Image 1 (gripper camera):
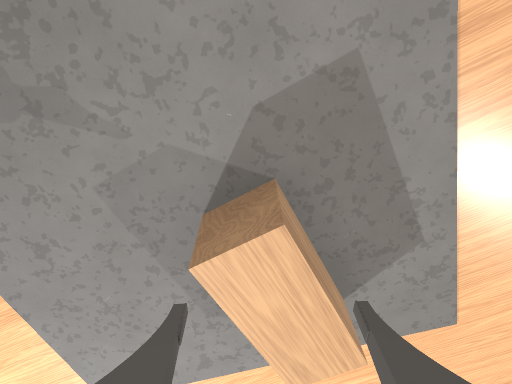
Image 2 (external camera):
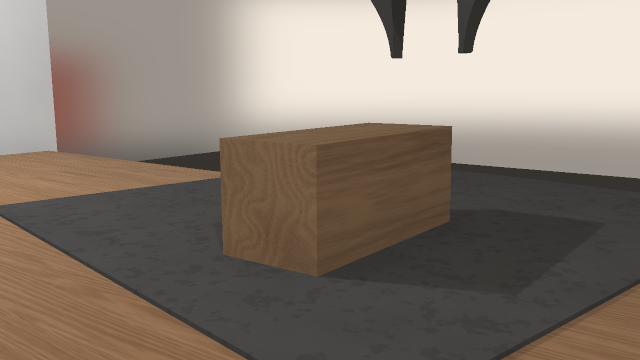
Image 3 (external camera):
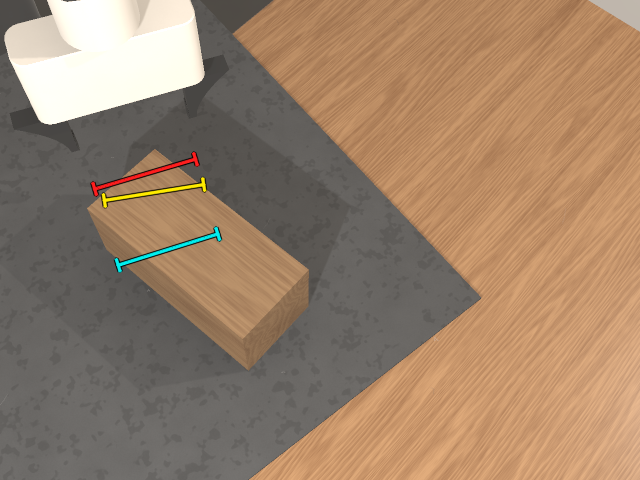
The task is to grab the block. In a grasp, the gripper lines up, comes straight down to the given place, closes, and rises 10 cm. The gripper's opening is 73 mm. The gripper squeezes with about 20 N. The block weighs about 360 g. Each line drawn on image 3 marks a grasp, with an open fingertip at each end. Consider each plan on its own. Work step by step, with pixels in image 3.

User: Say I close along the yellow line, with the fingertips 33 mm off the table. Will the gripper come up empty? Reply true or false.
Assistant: Open fingertips: (104, 200) and (203, 184)
Way in: clear.
The fingers overlap it by 30 mm from their tips.
They meet a corner or a slope.
That's too steep for friction to hold.
Answer: true

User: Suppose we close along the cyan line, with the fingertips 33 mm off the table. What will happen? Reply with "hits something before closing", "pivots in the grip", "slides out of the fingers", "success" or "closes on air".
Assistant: Open fingertips: (118, 265) and (217, 233)
Way in: a finger hits the block at (212, 210).
Answer: hits something before closing
